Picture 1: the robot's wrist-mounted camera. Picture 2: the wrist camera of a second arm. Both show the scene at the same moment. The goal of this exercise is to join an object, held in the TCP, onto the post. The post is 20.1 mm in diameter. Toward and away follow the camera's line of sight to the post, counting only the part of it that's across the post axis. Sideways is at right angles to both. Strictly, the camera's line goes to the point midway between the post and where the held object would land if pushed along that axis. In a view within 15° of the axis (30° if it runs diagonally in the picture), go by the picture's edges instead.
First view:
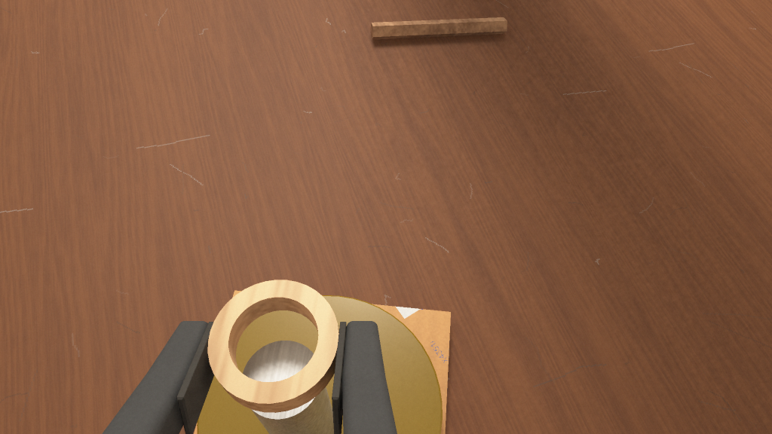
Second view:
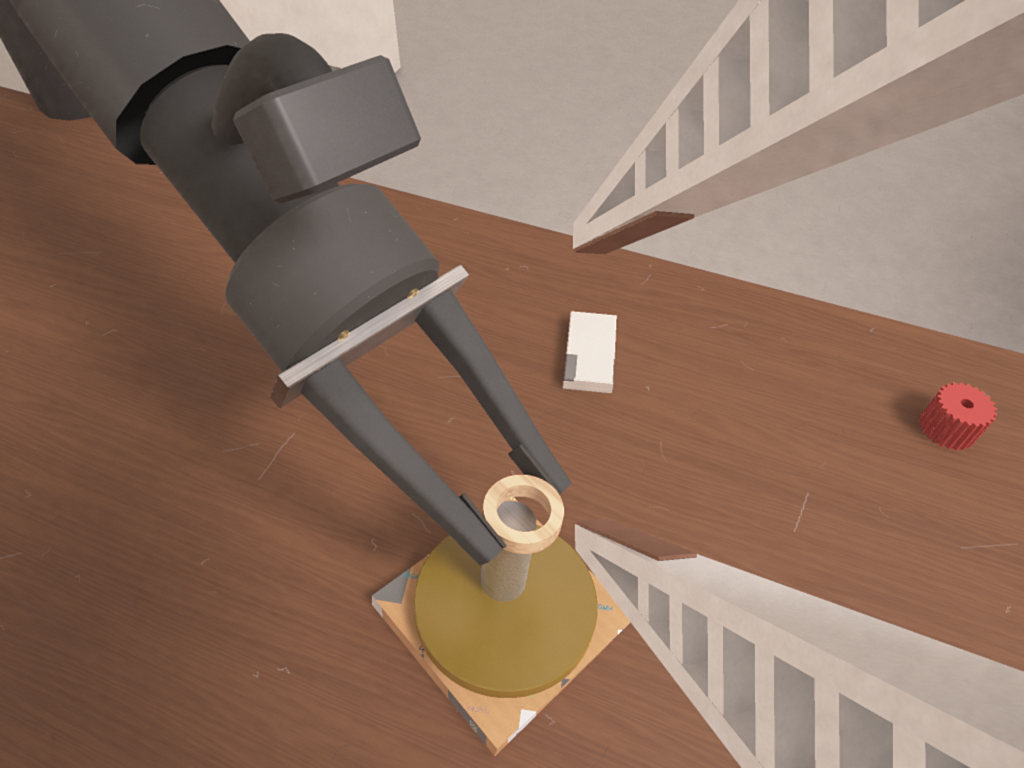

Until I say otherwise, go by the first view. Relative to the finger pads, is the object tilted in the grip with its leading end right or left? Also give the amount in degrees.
0°
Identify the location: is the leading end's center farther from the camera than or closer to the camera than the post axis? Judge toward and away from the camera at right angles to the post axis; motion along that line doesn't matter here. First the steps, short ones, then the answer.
The first view: leading end at x=278, y=349, post at x=281, y=378
The second view: leading end at x=522, y=519, post at x=511, y=521
Let g be the gap along the axis, d the offset away from the first view's camera, and s the offset to the right in the first view
s ≈ 2.4 mm
In the first view it looks 6.4 mm out along the axis: 0.35 g + 0.94 d - 0.02 s = 6.4
In the second view it looks 1.7 mm out along the axis: 0.54 g - 0.08 d - 0.84 s = 1.7
Solving: g = 7.5 mm, d = 4.1 mm
So: farther
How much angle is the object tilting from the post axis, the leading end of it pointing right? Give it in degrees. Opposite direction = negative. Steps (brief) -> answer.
Leading end at x=278, y=349
10 mm back along its center line: x=272, y=334
If it were straight, that would be at x=272, y=334
The difference has a component of 0.0 px right
At about 4.48 px/mm, that's 0.0 / 4.48 = 0.0 mm
Its rear end leans asin(0.0 / 10) = 0° that way
So: 0
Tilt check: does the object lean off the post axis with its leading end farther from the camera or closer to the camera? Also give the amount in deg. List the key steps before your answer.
Leading end at x=278, y=349
10 mm back along its center line: x=272, y=334
If it were straight, that would be at x=272, y=334
The difference has a component of 0.0 px farther from the camera
At about 3.95 px/mm, that's 0.0 / 3.95 = 0.0 mm
Its rear end leans asin(0.0 / 10) = 0° that way
So: 0°
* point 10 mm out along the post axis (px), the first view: x=274, y=365
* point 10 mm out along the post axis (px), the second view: x=513, y=507
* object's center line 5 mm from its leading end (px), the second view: x=523, y=511
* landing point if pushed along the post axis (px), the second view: x=520, y=529
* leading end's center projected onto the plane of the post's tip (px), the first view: x=283, y=359
